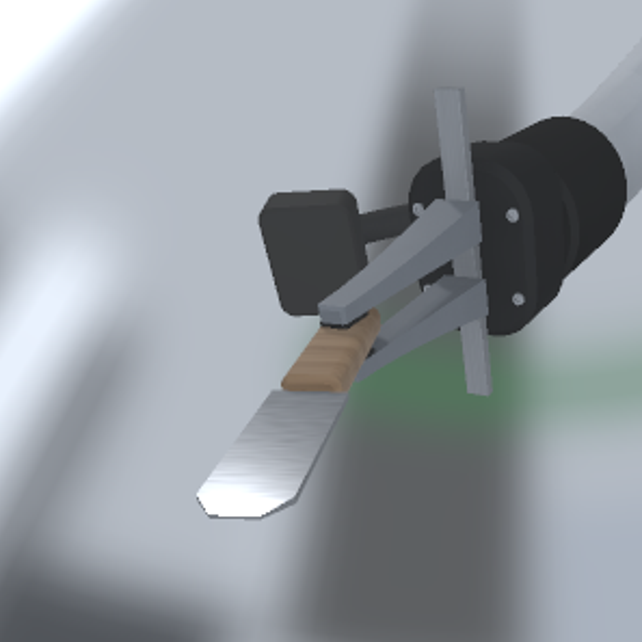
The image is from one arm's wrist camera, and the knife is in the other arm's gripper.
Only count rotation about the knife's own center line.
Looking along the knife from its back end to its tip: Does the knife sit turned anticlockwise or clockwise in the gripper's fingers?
Anticlockwise
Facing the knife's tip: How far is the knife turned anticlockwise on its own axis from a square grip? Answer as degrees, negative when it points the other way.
-4.5
